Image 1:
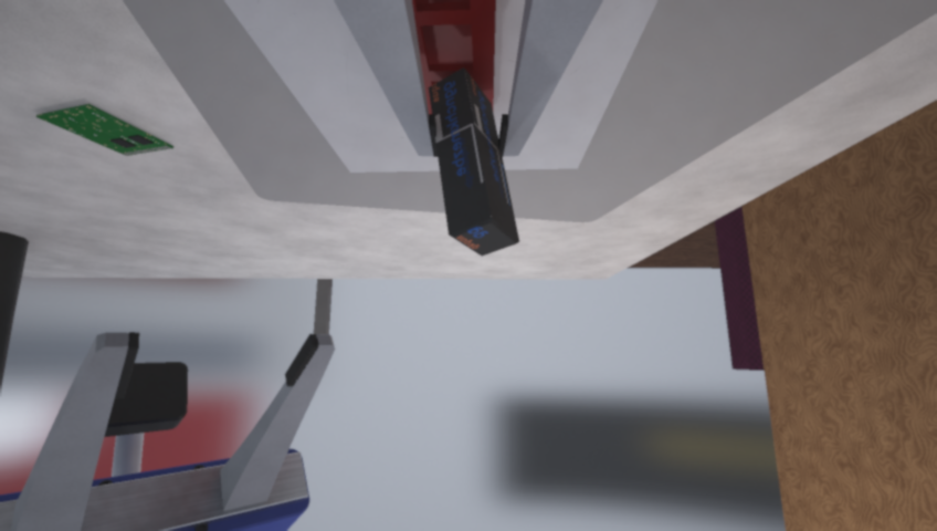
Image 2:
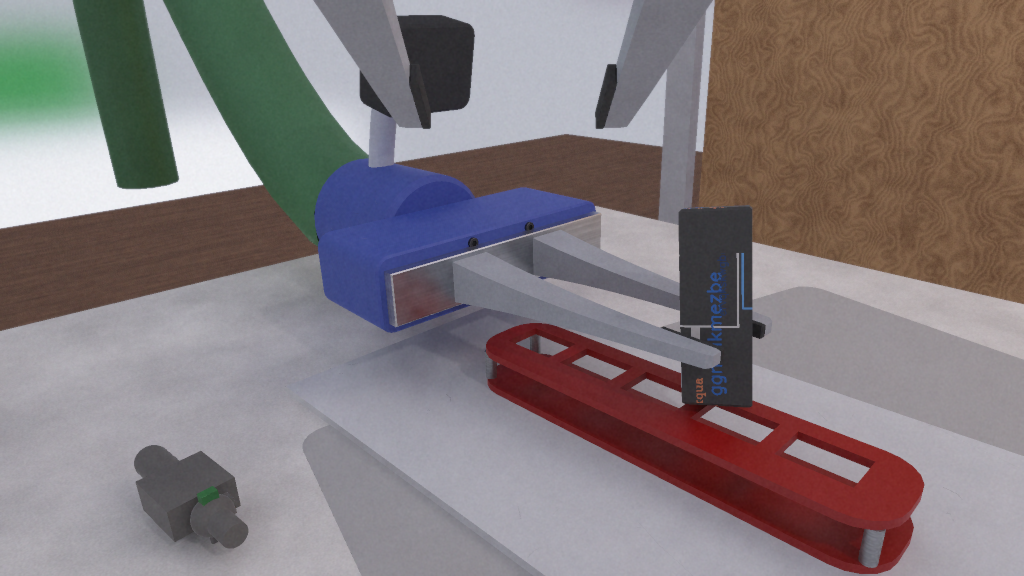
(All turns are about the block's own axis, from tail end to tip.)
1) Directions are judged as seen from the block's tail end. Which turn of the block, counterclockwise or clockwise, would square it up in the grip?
clockwise
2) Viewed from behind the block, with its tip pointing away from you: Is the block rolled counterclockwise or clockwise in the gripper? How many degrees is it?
counterclockwise, 29 degrees
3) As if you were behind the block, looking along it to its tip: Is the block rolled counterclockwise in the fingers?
yes
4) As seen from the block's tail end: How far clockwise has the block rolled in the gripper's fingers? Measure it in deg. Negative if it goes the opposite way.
-29
